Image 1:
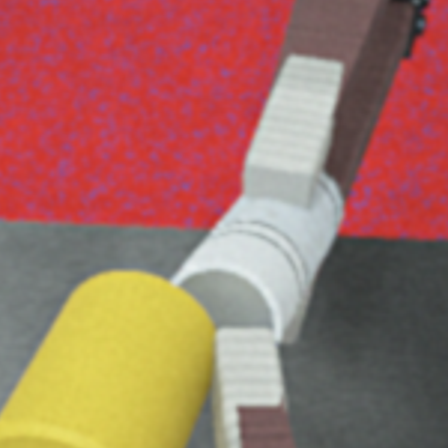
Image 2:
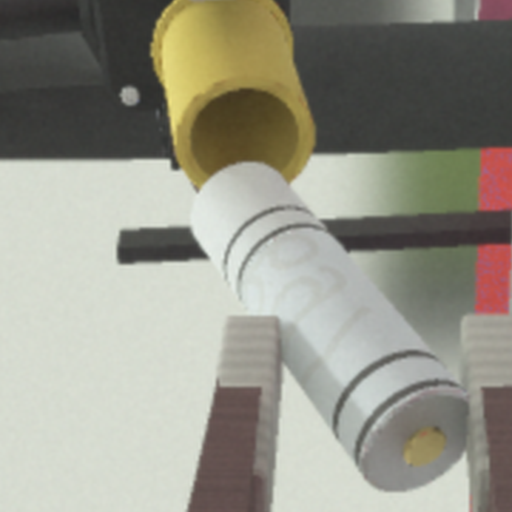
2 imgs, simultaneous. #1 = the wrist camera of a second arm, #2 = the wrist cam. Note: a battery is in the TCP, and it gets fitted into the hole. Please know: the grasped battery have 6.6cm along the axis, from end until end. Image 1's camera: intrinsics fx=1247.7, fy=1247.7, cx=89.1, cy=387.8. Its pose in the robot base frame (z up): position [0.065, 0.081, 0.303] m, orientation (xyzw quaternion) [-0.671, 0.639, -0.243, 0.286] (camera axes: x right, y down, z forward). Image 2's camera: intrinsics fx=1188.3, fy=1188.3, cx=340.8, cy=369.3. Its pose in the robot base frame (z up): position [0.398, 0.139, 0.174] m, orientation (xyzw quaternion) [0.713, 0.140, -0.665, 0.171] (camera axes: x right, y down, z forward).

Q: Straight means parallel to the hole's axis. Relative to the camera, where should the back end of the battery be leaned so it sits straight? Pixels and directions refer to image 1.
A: Toward the camera

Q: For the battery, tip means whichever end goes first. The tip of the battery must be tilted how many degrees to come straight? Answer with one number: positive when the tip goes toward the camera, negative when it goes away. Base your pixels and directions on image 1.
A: -15°

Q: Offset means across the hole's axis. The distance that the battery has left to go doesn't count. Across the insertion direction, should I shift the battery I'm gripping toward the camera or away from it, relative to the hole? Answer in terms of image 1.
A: I should shift it away from the camera.

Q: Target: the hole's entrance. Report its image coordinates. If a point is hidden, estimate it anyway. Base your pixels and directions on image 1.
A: (141, 338)

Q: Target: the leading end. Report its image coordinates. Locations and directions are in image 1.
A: (218, 322)

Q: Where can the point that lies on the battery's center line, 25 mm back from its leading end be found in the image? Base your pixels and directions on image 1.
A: (252, 270)

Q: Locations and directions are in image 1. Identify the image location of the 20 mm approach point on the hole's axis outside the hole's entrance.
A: (178, 264)

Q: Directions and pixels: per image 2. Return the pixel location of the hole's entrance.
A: (245, 142)

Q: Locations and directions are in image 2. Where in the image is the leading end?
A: (239, 208)

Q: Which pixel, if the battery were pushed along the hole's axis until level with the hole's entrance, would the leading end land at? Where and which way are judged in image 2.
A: (236, 194)

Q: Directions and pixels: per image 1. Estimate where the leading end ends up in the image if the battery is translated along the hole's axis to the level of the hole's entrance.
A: (210, 340)

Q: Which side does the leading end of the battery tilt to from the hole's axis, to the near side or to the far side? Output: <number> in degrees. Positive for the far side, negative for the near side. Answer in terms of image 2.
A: -2
